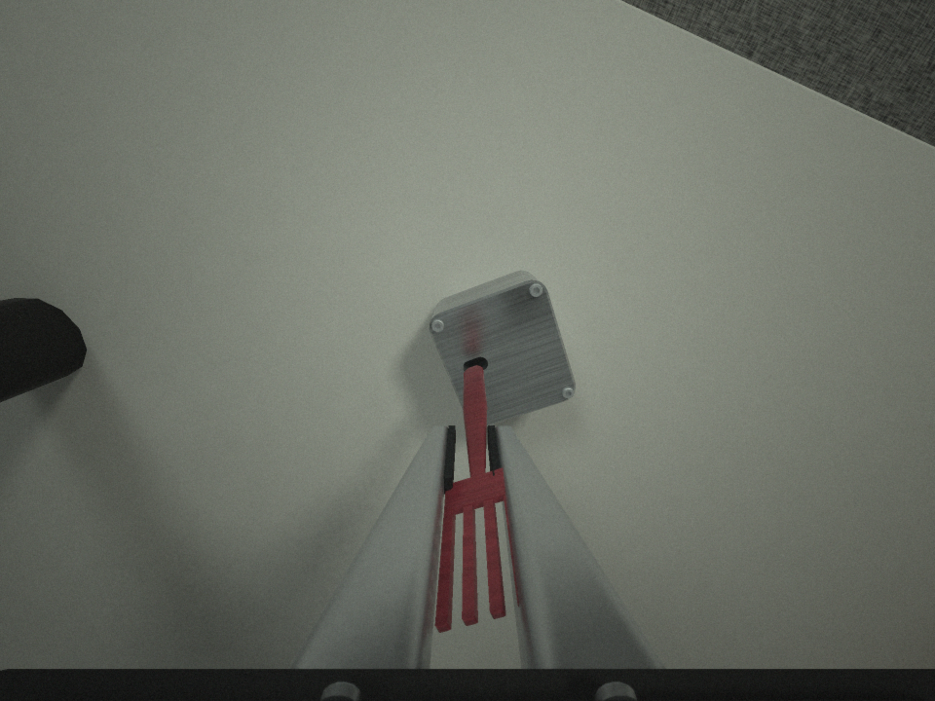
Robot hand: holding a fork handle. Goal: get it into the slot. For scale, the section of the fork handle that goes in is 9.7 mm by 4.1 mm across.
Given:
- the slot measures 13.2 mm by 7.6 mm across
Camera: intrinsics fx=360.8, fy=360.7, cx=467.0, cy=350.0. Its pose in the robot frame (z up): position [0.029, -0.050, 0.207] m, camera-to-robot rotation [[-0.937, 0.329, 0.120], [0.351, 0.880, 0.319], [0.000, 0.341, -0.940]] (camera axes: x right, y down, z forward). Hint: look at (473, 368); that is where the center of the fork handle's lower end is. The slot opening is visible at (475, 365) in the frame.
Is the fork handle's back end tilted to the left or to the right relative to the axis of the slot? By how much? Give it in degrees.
0 degrees
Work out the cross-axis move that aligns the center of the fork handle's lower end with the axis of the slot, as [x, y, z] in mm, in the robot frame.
[-0.3, 2.6, 0.0]
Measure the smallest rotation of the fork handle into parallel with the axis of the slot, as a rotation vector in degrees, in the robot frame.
[0, 0, 0]
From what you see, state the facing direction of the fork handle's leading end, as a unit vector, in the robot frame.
[0.00, 0.00, -1.00]
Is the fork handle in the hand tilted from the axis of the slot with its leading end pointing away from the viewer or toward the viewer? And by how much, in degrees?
0 degrees
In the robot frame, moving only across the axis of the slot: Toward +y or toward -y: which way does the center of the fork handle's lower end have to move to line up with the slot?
+y
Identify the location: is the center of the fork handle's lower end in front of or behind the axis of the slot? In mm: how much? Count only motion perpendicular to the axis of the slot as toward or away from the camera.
in front, 2.4 mm
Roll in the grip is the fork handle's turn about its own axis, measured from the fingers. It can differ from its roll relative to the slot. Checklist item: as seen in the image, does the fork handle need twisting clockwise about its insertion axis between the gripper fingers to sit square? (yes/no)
Yes
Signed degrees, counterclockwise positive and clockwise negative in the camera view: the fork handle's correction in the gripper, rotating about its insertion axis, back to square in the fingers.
-20°
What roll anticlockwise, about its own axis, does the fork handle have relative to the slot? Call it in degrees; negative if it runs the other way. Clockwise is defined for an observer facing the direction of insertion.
0
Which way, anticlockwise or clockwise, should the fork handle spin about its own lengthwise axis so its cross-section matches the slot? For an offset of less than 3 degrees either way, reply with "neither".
neither
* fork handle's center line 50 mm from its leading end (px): (475, 423)
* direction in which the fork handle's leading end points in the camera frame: [0.00, -0.34, 0.94]
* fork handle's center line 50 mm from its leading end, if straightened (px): (475, 423)
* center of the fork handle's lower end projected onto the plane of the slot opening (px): (473, 361)
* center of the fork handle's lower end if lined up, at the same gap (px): (475, 373)
